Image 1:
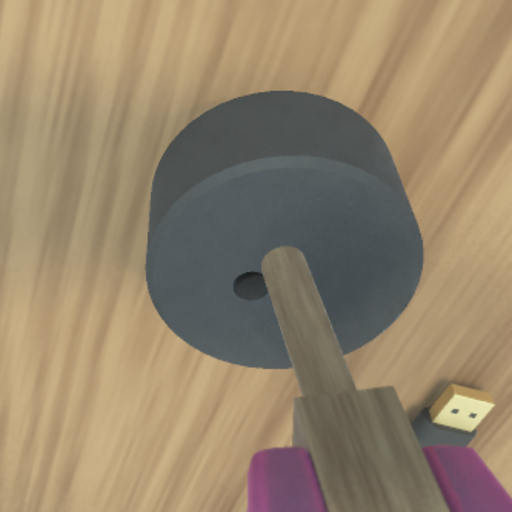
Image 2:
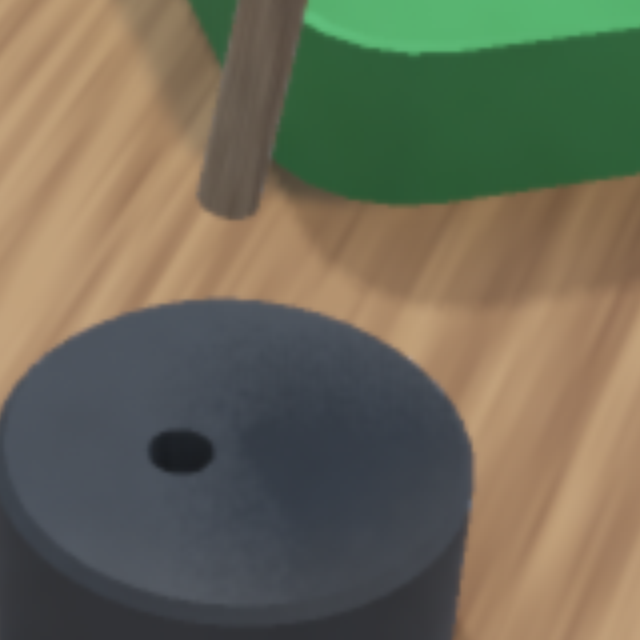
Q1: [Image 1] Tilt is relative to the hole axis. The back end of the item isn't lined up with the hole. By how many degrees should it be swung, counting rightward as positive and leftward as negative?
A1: -7°
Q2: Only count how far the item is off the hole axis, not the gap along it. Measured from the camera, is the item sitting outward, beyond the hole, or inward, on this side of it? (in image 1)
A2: Inward
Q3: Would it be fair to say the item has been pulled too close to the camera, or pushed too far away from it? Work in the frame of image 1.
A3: pulled
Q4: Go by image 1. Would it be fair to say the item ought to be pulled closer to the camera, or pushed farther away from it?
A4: pushed
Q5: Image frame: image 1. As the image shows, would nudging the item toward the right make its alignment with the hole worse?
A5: Yes
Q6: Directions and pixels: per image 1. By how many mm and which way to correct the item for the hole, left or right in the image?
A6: 6 mm left
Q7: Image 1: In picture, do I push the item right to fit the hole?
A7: No
